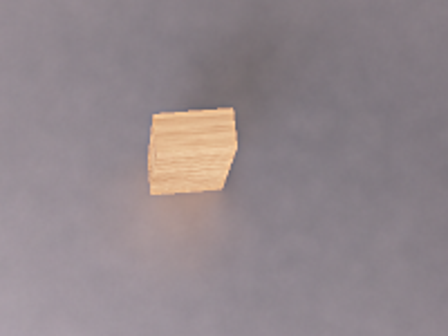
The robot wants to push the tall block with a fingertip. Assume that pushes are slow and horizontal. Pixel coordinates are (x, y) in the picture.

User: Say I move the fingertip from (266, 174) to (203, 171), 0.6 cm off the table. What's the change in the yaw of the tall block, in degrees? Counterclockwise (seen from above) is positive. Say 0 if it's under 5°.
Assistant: 0

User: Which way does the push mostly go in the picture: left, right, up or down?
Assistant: left
